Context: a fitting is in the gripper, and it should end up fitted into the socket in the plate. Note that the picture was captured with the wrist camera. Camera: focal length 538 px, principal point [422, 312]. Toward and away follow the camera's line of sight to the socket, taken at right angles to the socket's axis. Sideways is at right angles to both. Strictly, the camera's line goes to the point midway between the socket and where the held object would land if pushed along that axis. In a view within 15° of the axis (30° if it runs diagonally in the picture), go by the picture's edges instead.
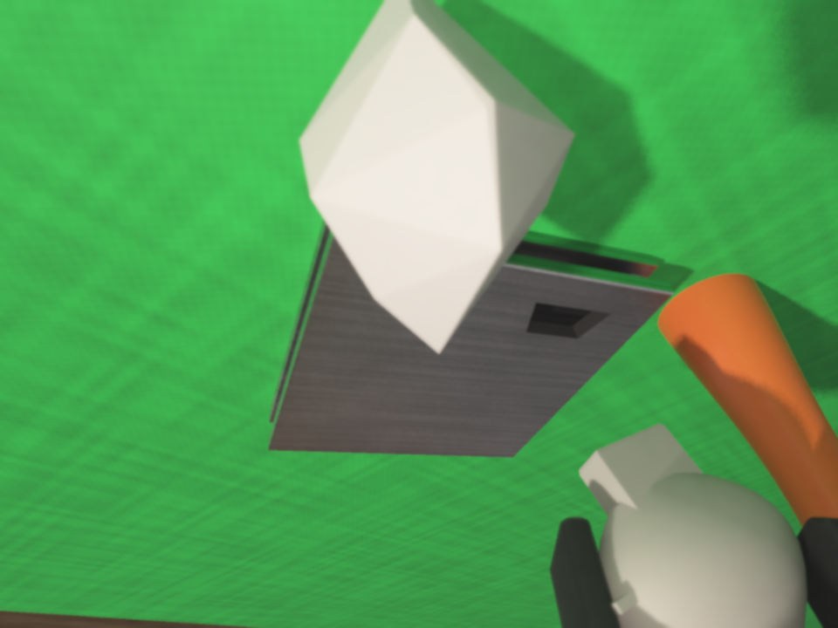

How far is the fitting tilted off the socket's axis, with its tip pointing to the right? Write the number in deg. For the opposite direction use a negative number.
-15
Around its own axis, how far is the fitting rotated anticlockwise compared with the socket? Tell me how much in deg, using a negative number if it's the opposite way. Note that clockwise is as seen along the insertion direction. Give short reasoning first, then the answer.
Across its tip, its midline runs from [601, 459] to [629, 435]
Matched to the socket, that would run from [601, 459] to [629, 435]
So it's rolled about 0°
So: 0
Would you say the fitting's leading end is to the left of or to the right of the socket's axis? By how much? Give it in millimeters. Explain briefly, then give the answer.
Tip at [615, 448], socket at [563, 322]
Gap along the axis ≈ 30.1 mm
Pushed straight in, it lands at [563, 322]
Its miss has a component of 0.4 px to the right
Scale that way ≈ 4.71 px/mm
Offset = 0.4 / 4.71 = 0.1 mm
So: right, 0.1 mm
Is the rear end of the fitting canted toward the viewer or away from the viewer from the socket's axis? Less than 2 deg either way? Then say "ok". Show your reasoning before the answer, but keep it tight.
If it were straight, the fitting would be seen about 68° from end-on
It's seen about 82° from end-on
Its rear end leans 82 - 68 = 14° away from the viewer, so its tip points toward the viewer
So: away
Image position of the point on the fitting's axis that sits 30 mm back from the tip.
[738, 615]
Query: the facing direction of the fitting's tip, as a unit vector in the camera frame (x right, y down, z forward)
[-0.46, -0.74, 0.50]
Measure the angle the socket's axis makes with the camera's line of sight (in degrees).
55 deg
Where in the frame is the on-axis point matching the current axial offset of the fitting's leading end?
[614, 448]
